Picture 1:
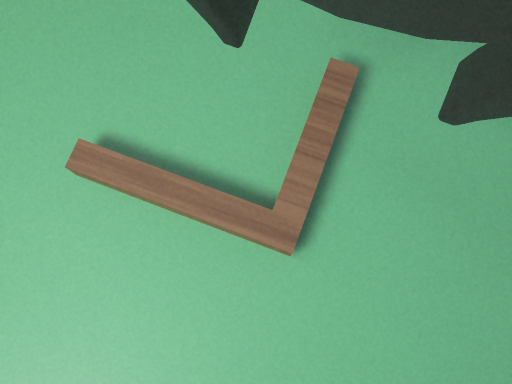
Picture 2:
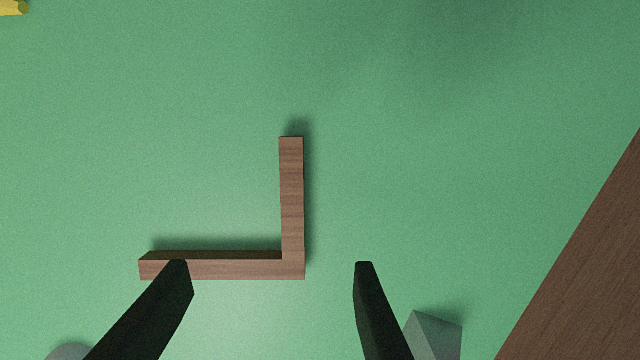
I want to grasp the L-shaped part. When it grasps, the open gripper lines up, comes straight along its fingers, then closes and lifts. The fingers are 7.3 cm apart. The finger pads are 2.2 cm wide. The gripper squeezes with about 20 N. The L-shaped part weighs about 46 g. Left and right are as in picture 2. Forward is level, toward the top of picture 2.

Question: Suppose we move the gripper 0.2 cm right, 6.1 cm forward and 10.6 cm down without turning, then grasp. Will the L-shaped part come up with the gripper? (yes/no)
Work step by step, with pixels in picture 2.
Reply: Open fingertips: (245, 130) and (342, 131)
Their height above the table: 1.5 cm
Way in: clear.
The fingers overlap it by 0.6 cm from their tips.
Width at the pads: 1.7 cm
Once gripped, the pads press on it head-on.
Weight: about 46 g
Center of mass: (252, 237)
The pads can hold that.
Answer: yes

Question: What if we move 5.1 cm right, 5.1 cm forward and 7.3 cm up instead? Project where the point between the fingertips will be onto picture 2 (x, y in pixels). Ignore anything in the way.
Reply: (488, 231)

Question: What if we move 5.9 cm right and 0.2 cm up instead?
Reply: (405, 281)
